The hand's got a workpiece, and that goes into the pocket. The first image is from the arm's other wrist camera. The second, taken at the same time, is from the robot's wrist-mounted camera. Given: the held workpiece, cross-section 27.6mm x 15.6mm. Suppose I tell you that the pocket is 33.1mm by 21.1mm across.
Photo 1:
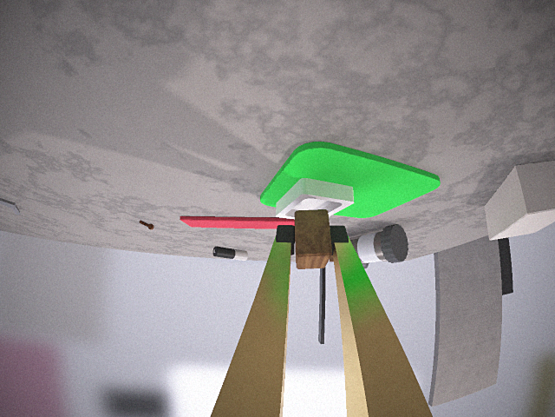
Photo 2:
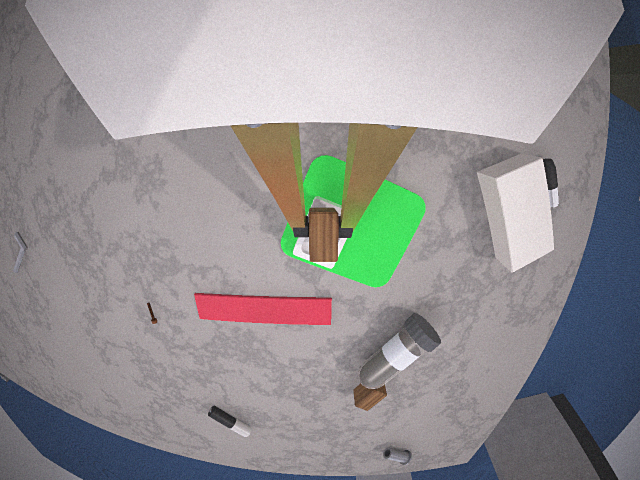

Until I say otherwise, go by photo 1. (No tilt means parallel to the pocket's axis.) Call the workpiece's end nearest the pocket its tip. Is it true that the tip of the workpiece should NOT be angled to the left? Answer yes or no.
yes
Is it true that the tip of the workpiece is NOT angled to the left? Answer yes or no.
no
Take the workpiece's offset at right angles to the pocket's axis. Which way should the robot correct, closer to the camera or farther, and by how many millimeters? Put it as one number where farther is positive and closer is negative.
+5.8 mm
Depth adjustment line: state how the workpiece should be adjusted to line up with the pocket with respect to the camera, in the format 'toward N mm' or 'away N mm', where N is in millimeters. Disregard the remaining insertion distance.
away 5.8 mm
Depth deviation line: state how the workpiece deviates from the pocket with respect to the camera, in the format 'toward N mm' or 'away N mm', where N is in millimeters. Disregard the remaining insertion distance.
toward 5.8 mm
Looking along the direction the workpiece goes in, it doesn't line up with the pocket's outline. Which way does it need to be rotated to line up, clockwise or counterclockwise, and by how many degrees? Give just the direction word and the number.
clockwise 21.8
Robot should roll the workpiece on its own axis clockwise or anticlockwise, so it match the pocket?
clockwise
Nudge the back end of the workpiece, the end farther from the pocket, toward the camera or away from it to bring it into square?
Away from it
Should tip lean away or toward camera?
toward
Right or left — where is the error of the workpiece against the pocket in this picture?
Left
